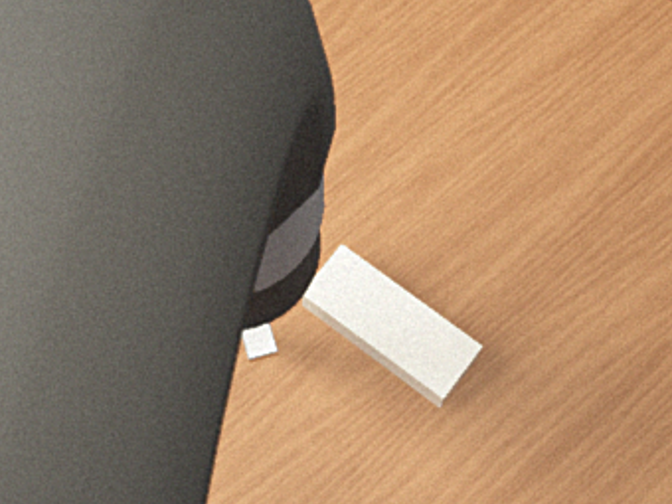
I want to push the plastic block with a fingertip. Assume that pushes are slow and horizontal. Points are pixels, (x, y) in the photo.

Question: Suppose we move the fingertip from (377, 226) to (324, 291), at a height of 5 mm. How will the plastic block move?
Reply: It slides, and turns counterclockwise by about 25° (seen from above).
